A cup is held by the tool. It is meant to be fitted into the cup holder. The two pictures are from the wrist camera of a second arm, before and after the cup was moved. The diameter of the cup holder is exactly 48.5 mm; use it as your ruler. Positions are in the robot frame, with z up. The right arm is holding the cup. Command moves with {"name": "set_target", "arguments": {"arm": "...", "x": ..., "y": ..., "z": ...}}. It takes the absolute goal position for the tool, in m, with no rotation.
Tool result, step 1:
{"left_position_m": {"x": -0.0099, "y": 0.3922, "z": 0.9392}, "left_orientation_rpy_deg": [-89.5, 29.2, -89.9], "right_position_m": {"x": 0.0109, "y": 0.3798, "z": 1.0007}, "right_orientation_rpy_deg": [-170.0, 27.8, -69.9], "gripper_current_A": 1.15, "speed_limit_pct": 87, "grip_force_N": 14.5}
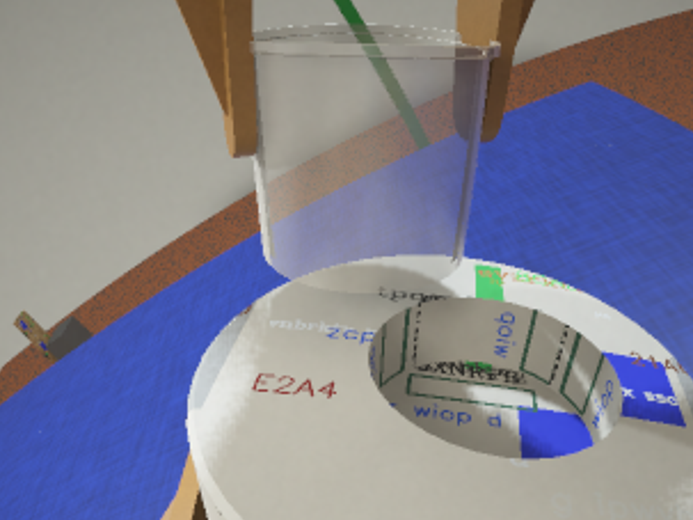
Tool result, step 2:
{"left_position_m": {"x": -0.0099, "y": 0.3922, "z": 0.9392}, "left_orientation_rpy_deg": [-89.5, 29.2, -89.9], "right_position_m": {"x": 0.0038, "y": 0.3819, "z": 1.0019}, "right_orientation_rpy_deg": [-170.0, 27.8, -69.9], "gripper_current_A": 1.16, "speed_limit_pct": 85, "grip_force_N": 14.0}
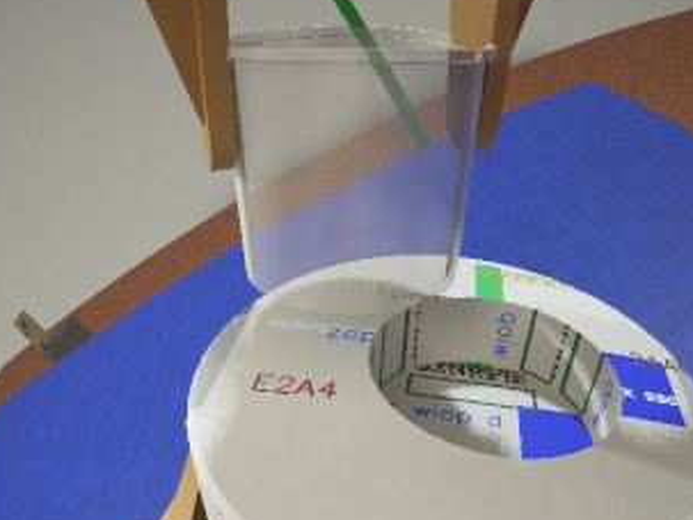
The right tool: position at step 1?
{"x": 0.0109, "y": 0.3798, "z": 1.0007}
